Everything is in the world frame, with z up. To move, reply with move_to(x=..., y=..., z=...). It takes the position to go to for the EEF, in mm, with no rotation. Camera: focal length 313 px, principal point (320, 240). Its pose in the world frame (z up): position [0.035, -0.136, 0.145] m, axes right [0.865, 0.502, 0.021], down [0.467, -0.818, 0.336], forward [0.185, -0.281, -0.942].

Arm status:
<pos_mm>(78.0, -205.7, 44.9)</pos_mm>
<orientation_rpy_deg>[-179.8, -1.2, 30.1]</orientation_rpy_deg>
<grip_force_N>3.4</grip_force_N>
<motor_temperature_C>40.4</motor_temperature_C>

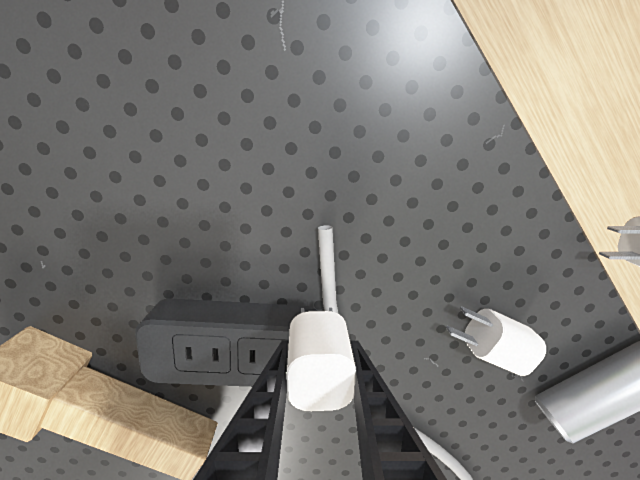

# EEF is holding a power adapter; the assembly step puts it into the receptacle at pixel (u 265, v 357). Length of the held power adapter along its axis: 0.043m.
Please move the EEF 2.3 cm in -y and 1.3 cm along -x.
move_to(x=65.0, y=-228.7, z=44.9)

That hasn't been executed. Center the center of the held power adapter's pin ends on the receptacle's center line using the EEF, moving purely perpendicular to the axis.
move_to(x=68.9, y=-239.4, z=44.9)
